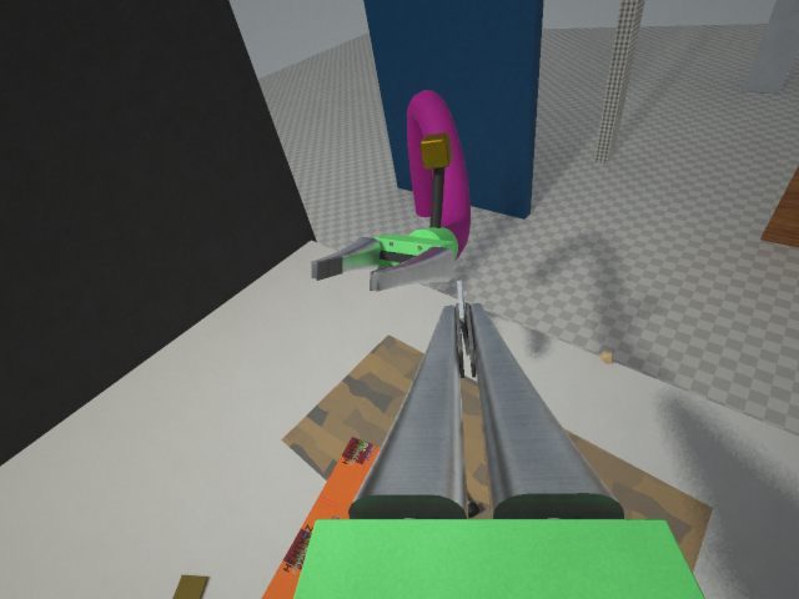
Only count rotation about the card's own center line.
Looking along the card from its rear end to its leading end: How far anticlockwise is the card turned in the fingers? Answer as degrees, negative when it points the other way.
+4
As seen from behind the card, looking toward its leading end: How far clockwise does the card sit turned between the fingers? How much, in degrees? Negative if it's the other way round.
-4
